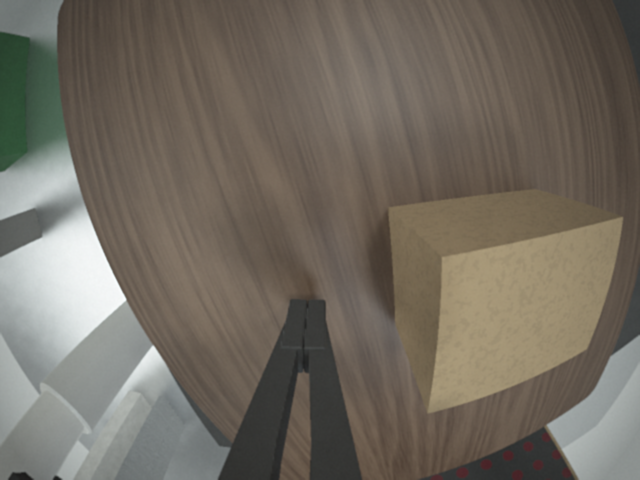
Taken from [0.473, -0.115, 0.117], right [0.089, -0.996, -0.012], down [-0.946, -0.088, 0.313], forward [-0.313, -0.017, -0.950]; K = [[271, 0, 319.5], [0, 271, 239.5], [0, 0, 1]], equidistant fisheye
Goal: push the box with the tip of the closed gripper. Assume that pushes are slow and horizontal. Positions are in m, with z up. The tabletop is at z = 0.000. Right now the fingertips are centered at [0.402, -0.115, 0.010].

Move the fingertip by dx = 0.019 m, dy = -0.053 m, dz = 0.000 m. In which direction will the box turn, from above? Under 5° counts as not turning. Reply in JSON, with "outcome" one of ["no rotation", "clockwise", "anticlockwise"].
{"outcome": "no rotation"}

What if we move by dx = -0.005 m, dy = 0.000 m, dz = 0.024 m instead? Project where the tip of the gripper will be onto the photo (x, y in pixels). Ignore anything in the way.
[304, 353]

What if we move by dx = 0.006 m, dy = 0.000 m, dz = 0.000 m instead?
[308, 300]

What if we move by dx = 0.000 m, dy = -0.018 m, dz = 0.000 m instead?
[346, 314]

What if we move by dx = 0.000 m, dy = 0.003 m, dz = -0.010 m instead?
[302, 299]

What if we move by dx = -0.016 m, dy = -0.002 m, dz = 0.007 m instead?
[309, 347]
